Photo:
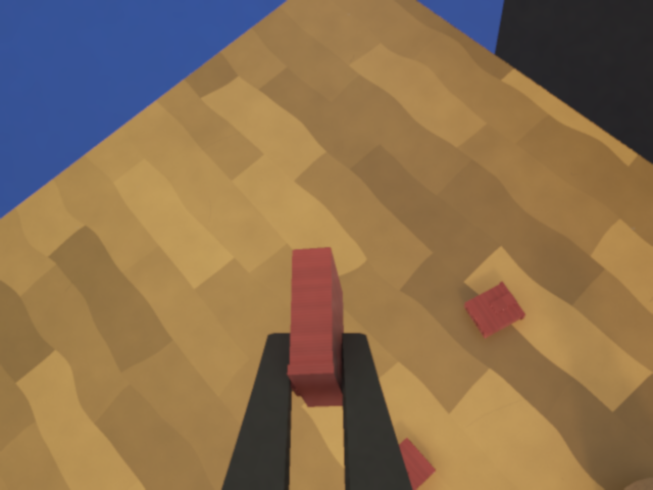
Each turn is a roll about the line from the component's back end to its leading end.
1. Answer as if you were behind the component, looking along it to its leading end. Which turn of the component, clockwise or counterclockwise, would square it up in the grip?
clockwise
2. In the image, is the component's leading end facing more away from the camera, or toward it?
away
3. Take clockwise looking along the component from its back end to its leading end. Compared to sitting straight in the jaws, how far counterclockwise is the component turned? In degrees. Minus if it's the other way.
8
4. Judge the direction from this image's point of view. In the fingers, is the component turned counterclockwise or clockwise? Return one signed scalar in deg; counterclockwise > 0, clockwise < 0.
8
